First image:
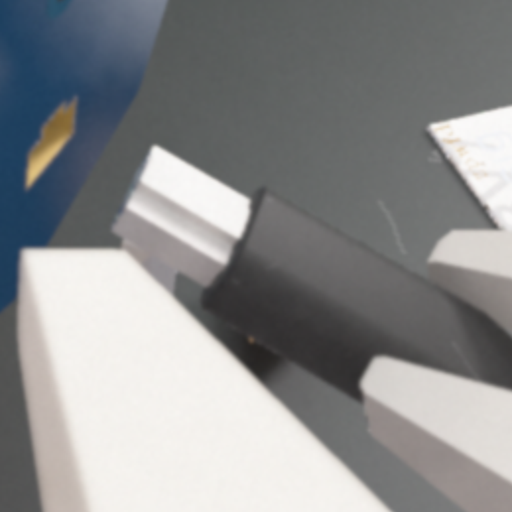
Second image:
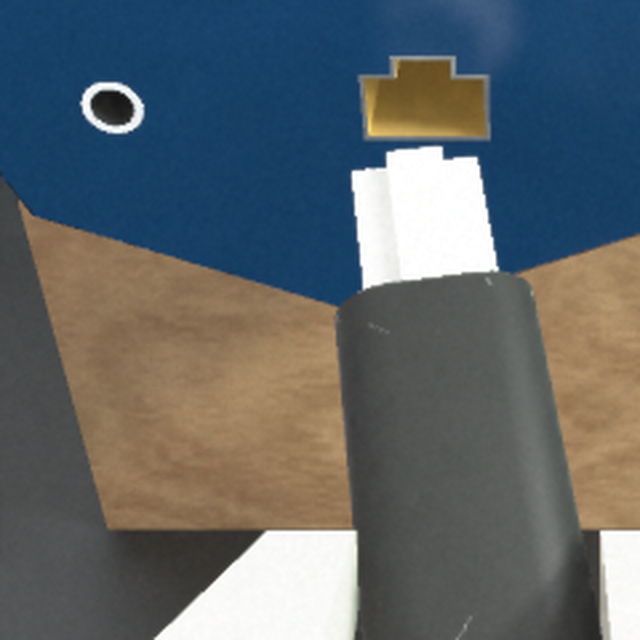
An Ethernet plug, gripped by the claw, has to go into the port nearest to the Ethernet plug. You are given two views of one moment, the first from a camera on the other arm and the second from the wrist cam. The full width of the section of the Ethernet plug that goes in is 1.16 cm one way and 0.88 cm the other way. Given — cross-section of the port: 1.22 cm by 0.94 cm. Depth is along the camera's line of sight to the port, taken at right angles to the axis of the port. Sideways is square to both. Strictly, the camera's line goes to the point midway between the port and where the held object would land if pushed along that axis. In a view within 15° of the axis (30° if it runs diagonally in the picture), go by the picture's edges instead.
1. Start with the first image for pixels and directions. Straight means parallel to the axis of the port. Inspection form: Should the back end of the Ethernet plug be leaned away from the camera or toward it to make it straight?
The back end should be leaned 19° toward the camera.
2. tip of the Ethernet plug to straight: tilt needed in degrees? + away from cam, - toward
+19°
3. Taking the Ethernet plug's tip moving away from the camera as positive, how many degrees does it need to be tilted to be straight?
19°
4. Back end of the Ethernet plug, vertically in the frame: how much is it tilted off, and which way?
2°, down
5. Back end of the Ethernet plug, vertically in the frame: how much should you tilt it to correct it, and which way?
2°, up
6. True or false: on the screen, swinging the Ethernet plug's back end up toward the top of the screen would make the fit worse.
False
